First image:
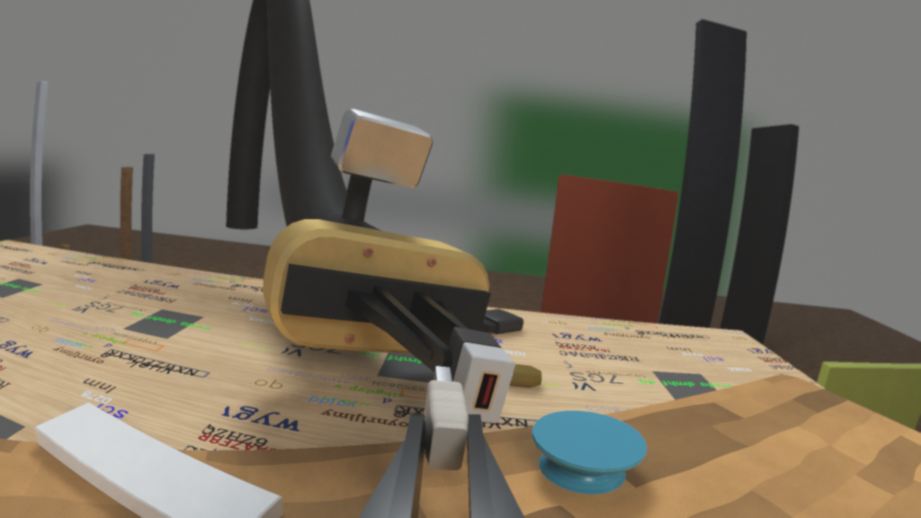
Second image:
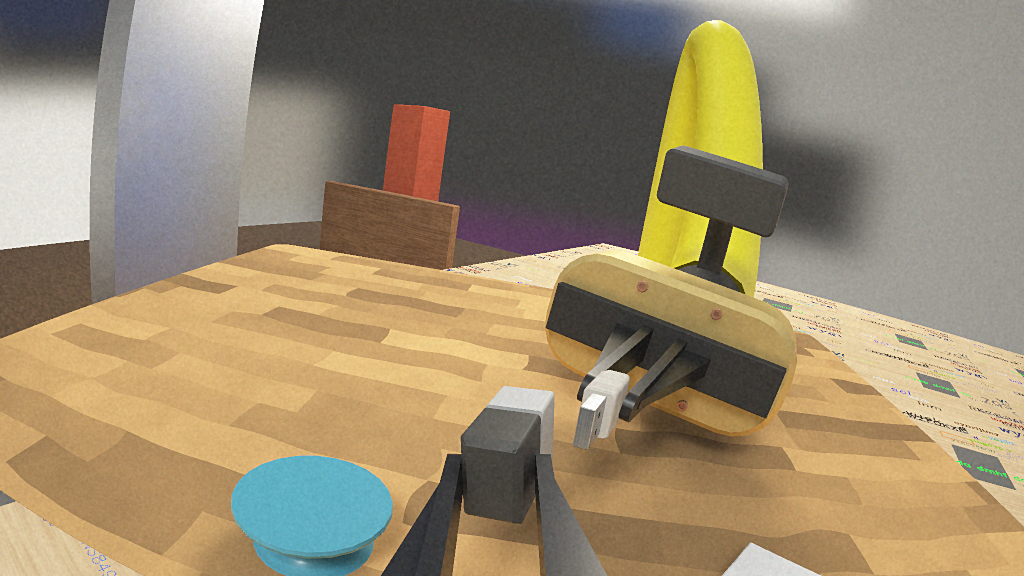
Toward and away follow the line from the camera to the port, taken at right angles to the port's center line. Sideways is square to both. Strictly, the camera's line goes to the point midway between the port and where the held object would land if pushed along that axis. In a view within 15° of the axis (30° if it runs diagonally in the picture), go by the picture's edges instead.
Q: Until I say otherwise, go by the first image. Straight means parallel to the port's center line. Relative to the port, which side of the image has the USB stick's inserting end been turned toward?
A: Right

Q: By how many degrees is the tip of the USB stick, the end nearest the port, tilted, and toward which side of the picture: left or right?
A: 8° to the right

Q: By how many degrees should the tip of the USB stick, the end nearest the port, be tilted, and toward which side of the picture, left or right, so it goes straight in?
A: 8° to the left

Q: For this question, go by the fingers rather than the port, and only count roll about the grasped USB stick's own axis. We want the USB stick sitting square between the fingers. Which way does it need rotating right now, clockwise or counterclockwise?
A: It needs rotating counterclockwise, by 8°.

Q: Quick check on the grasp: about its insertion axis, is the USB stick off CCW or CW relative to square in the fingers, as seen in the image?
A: CW

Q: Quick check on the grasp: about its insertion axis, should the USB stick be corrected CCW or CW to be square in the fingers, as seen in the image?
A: CCW

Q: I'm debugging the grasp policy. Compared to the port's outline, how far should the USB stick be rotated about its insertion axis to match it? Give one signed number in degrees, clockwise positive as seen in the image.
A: 7°

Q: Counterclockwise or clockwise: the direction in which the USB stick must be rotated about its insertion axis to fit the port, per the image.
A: clockwise

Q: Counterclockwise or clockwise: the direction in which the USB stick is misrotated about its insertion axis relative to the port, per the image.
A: counterclockwise

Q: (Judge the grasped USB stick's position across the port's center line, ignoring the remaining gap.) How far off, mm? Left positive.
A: 11.4 mm

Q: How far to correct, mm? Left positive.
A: -11.4 mm

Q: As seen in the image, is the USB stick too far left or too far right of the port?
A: Too far left

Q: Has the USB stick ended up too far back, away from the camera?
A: No

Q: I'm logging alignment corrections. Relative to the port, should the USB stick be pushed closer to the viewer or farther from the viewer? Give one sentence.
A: It should be pushed farther from the viewer.

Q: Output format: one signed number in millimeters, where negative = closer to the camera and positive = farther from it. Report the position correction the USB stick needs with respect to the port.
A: 10.2
